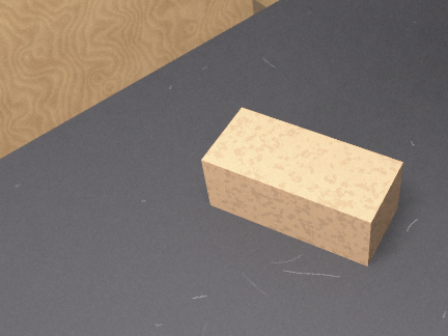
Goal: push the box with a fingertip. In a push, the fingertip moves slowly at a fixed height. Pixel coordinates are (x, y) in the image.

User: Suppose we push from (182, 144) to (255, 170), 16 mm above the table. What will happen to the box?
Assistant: It slides along with almost no turn.
